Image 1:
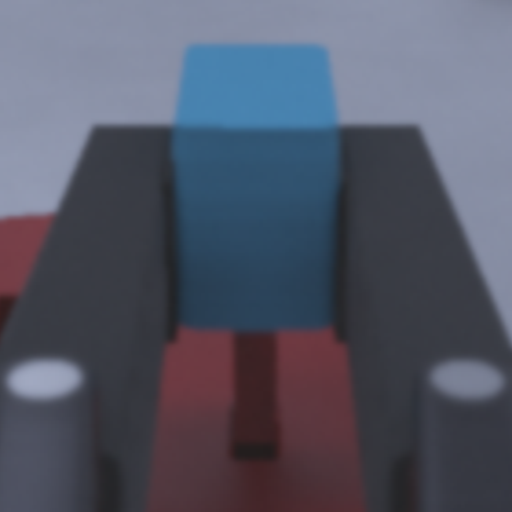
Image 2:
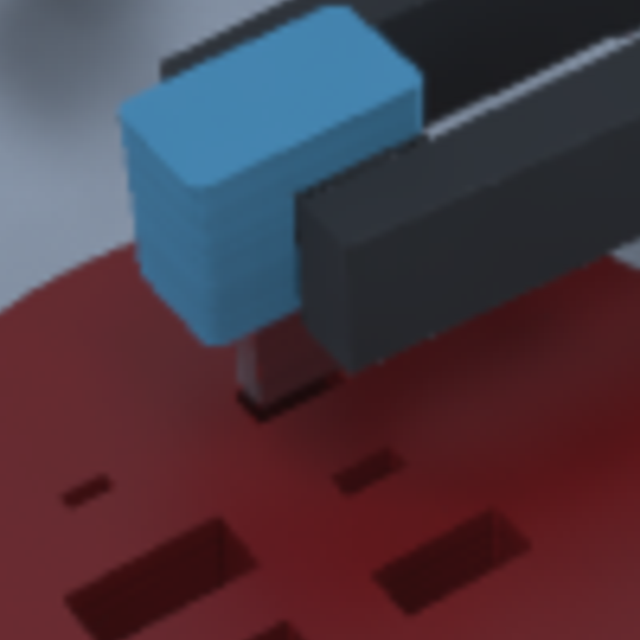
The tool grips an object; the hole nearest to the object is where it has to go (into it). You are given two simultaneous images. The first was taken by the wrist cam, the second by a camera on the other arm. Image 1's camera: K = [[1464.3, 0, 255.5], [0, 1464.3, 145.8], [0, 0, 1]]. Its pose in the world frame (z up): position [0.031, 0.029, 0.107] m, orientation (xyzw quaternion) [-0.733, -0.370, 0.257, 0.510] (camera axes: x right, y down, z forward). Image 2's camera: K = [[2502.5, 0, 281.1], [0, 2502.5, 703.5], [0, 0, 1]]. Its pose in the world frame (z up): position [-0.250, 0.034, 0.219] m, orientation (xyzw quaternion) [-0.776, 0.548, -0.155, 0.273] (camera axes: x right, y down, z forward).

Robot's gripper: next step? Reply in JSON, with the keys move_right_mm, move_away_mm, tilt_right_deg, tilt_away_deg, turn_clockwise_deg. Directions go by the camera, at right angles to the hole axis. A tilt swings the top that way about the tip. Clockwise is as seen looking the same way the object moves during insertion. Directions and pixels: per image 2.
{"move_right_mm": -0.2, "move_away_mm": -0.1, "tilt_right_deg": 0, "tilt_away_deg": 0, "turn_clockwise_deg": 0}
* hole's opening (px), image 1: (254, 429)
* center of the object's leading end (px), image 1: (255, 417)
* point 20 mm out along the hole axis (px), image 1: (254, 260)
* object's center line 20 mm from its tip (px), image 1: (255, 246)
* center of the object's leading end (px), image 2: (291, 375)
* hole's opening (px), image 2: (290, 386)
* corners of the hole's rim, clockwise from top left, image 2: (234, 395), (321, 351), (347, 378), (259, 423)
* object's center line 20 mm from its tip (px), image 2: (280, 234)
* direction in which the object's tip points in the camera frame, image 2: [0.06, 0.60, 0.80]
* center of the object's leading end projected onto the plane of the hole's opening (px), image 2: (292, 385)
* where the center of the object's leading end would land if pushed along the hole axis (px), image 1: (255, 430)
